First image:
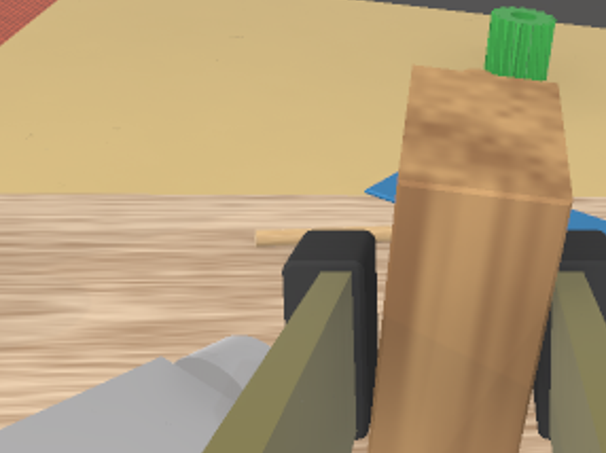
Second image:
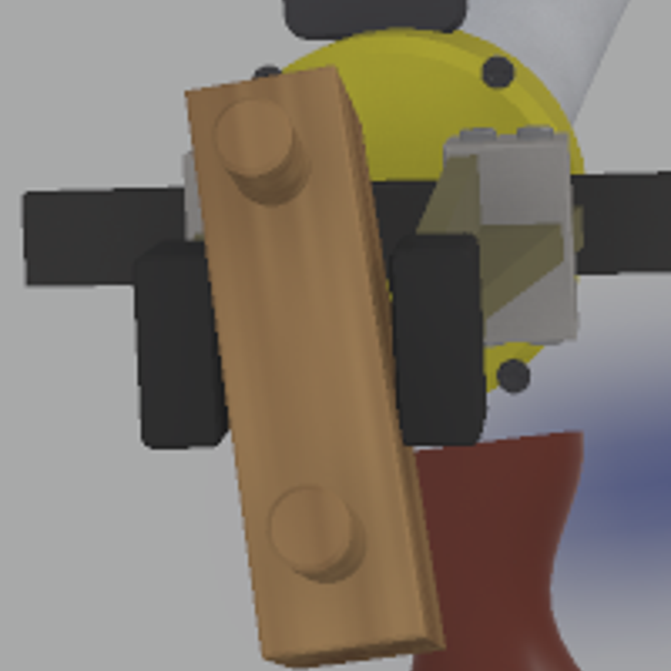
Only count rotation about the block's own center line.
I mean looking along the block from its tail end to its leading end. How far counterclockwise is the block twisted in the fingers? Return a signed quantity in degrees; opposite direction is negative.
-8
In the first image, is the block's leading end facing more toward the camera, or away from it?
away
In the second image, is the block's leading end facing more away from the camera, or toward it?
toward
